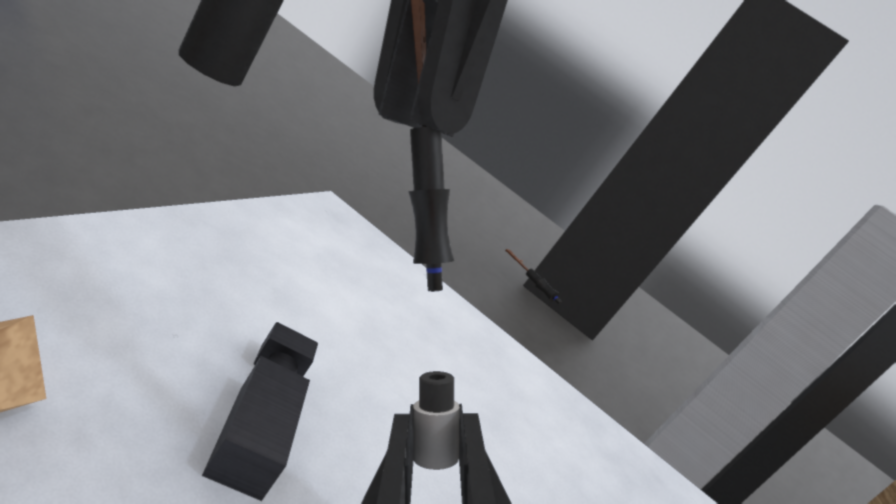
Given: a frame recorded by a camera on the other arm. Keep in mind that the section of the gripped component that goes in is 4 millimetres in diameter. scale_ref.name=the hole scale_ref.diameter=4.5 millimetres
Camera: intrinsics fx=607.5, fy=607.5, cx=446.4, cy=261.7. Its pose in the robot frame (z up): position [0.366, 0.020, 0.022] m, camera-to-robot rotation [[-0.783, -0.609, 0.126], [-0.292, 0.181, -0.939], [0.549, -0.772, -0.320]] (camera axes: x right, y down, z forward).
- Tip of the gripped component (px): [435, 290]
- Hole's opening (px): [436, 376]
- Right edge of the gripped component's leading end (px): [443, 290]
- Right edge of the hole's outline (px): [445, 376]
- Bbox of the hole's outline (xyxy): [428, 373, 445, 379]
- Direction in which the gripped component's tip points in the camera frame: [0.06, 0.99, 0.10]
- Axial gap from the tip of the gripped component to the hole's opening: 26 mm
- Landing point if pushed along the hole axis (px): [434, 386]
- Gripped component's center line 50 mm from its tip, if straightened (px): [437, 88]

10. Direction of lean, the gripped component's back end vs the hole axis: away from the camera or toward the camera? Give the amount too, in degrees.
Away, 4°

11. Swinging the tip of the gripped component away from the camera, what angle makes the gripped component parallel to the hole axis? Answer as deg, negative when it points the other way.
4

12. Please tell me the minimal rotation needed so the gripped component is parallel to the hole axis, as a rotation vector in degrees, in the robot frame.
[-2, -5, 1]

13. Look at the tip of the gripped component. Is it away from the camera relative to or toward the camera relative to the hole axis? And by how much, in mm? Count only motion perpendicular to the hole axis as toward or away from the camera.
Toward, 7 mm

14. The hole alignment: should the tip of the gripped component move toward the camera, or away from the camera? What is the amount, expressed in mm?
Away, 7 mm

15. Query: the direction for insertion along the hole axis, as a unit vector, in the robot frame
[-0.57, 0.03, -0.82]

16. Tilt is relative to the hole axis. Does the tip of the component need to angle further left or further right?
Further left

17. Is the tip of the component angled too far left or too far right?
Too far right

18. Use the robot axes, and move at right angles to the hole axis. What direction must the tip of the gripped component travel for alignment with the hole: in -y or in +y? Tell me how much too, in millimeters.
-y, 7 mm
